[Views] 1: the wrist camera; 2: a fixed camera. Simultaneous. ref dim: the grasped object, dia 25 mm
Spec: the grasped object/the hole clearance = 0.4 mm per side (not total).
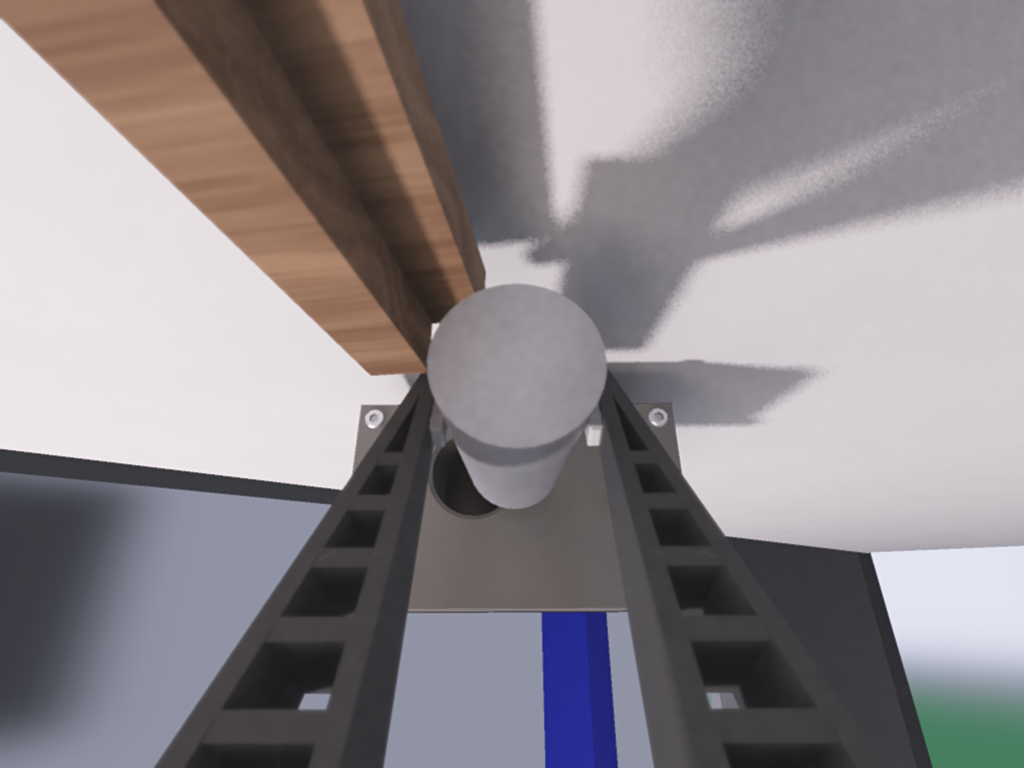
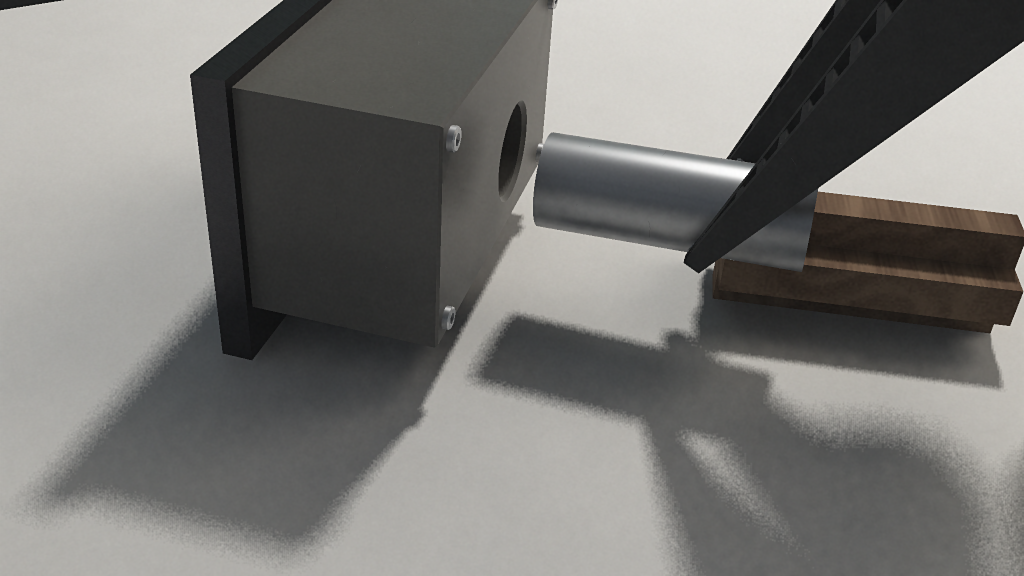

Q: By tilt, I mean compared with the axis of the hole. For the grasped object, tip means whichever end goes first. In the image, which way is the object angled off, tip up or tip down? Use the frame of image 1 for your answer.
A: Tip up

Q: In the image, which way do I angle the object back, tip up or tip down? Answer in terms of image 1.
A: Tip down
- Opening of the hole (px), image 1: (474, 471)
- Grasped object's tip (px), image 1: (514, 462)
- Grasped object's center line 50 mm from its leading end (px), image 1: (515, 403)
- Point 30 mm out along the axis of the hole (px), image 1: (464, 443)
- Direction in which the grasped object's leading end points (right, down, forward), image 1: [0.00, 0.36, 0.93]
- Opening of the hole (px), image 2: (513, 151)
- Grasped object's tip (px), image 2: (545, 179)
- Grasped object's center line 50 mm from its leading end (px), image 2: (736, 210)
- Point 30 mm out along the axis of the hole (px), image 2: (620, 171)
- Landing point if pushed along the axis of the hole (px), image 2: (500, 170)
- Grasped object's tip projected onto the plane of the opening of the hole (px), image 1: (514, 472)
